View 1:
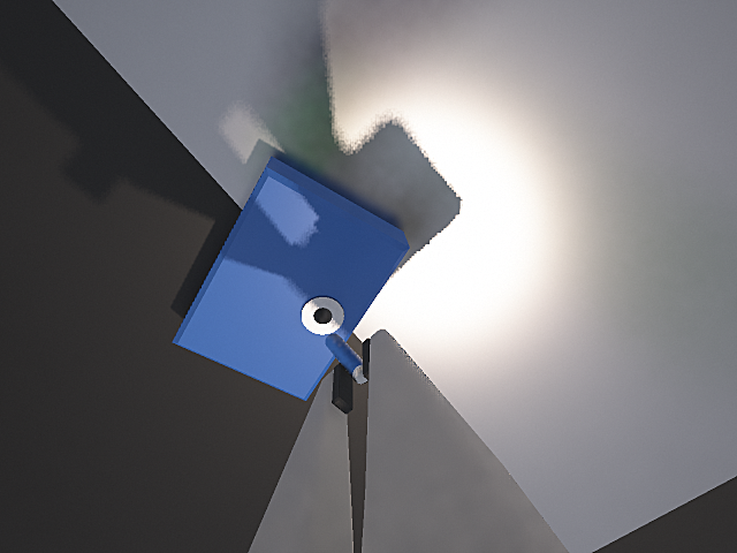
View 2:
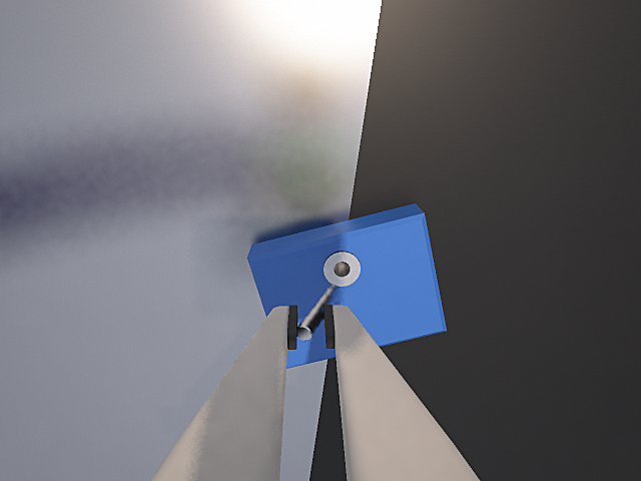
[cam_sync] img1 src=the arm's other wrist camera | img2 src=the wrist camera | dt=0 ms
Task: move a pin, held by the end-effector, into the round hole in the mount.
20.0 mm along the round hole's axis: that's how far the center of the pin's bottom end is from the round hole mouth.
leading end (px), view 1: [333, 341]
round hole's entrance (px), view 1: [322, 316]
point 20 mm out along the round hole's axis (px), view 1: [322, 349]
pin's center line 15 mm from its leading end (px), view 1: [346, 356]
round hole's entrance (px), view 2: [342, 269]
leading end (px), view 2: [334, 290]
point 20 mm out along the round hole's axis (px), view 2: [346, 291]
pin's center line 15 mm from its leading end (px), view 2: [319, 310]
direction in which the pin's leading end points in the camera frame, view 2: [0.32, -0.31, 0.90]
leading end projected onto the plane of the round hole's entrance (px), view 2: [331, 268]
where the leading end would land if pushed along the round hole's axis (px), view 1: [332, 308]
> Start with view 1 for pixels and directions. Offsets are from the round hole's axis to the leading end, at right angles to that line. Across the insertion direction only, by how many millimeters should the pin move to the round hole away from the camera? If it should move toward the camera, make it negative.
+2.7 mm
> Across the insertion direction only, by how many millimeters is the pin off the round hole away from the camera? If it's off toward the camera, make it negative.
-2.7 mm
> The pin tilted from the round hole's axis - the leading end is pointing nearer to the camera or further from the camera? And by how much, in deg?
15° further
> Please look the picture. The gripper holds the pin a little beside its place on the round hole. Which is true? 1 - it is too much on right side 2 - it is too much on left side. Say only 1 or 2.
1
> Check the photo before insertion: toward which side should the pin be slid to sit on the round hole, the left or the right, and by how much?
The left, 3.1 mm
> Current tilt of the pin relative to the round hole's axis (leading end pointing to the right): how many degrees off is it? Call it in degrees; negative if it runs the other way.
-13
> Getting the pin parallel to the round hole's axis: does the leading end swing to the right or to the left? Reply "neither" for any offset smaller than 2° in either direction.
right
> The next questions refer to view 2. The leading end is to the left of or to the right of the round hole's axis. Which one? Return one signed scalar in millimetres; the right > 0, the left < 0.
-4.0
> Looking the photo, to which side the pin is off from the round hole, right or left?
Left
